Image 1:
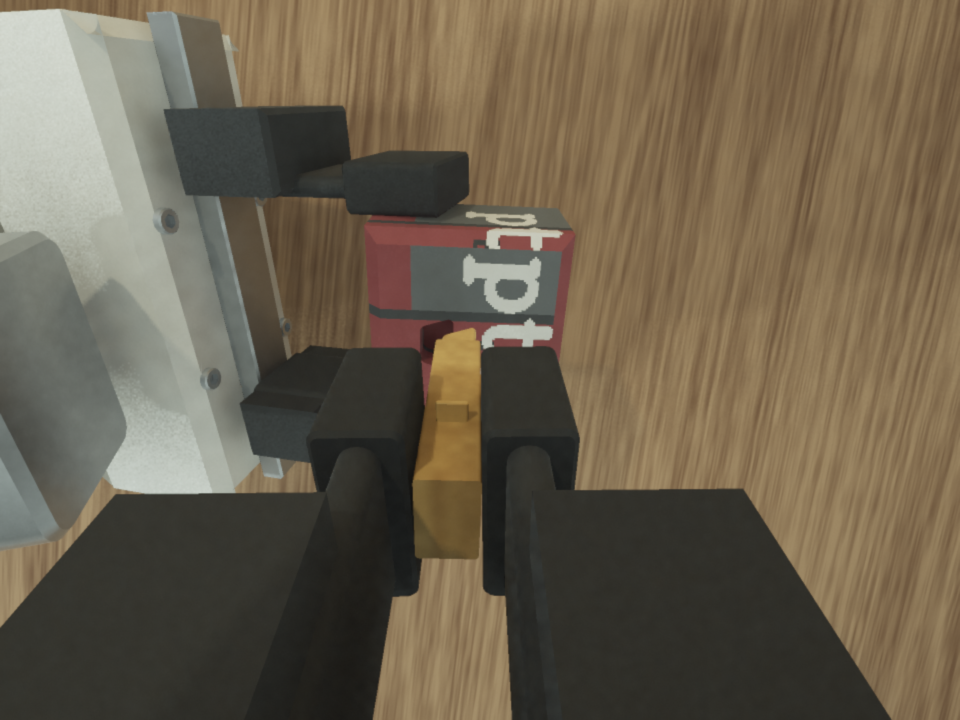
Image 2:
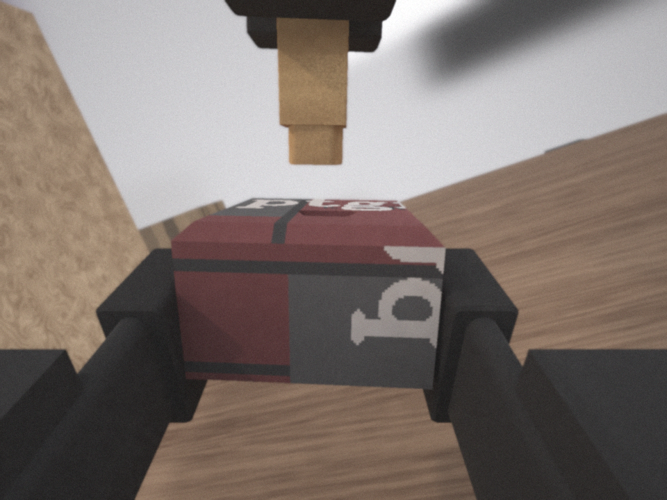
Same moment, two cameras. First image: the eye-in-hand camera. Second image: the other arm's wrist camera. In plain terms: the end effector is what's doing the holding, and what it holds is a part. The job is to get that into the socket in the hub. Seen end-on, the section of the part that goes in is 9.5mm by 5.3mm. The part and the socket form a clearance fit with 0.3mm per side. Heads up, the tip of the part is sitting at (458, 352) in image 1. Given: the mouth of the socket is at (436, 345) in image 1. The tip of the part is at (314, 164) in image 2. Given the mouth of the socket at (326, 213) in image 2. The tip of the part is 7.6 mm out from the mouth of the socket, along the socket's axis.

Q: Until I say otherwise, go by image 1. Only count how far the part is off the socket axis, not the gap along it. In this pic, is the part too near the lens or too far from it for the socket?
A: Too near
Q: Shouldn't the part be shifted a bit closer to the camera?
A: No
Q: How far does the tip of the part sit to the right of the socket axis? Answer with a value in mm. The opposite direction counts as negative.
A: 4
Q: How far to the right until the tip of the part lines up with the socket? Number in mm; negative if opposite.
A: -4
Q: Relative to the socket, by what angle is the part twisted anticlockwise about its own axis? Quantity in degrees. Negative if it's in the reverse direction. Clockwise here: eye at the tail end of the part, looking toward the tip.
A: 1
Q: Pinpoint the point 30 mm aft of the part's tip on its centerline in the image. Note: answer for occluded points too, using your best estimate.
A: (450, 473)
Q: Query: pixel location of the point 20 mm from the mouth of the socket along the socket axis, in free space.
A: (427, 405)
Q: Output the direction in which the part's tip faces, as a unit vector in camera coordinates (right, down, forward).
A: [-0.01, -0.47, 0.89]
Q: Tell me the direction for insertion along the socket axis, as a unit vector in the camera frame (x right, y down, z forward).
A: [-0.01, -0.47, 0.89]
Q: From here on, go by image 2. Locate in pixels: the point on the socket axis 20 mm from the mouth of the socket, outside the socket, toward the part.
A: (327, 80)
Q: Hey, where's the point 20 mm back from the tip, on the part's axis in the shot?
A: (314, 33)
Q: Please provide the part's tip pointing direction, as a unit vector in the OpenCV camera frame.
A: [-0.01, 0.97, 0.25]
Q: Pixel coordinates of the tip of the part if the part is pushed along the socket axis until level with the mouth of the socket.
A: (314, 209)
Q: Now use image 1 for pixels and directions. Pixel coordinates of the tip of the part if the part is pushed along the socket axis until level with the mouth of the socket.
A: (460, 333)
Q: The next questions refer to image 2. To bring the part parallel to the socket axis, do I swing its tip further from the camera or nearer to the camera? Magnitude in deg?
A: 0 degrees
